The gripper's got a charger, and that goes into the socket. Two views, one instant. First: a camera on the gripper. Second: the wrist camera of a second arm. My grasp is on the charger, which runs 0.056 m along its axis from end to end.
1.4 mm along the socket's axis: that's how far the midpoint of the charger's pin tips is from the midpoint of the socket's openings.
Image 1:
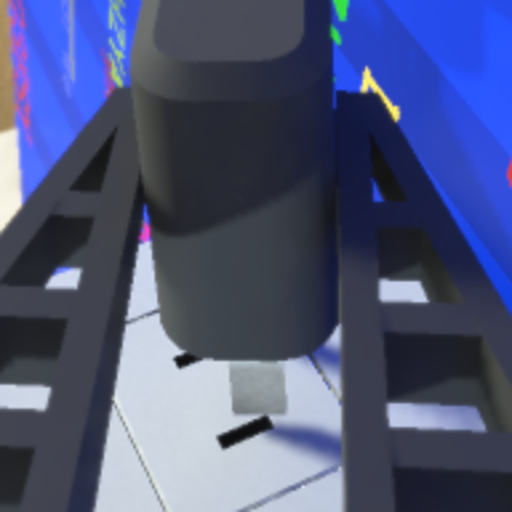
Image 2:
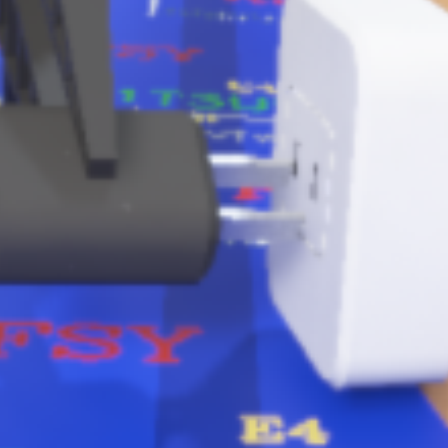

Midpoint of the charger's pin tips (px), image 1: [262, 367]
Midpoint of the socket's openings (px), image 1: [222, 391]
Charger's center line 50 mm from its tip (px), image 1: [236, 32]
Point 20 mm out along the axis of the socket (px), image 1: [215, 267]
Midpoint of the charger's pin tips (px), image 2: [295, 199]
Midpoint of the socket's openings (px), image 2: [304, 170]
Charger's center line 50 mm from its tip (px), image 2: [9, 193]
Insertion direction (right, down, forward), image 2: [0.93, -0.04, 0.37]
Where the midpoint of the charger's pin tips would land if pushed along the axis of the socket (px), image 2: [302, 199]
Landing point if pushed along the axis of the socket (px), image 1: [262, 375]
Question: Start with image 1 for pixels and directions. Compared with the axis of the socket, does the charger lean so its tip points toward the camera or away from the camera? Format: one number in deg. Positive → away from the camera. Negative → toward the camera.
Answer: 1
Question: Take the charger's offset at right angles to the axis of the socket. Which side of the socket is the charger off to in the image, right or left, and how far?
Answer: Right, 5.0 mm
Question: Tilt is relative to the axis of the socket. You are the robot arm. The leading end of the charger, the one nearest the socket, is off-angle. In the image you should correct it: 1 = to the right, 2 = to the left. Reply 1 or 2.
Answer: 2
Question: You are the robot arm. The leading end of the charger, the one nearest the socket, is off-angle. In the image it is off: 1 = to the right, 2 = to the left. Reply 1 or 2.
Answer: 1
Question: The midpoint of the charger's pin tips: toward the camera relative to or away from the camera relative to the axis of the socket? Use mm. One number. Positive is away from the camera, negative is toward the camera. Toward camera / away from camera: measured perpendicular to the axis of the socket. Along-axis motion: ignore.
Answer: 2.2
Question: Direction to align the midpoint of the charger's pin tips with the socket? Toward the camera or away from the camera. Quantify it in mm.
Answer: Toward, 2.2 mm
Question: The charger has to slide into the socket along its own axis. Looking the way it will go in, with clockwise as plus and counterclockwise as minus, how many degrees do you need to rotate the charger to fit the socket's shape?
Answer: -30°
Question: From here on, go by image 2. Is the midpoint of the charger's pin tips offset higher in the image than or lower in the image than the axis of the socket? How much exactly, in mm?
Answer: Lower, 5.2 mm
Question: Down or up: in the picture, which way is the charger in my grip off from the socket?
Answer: down
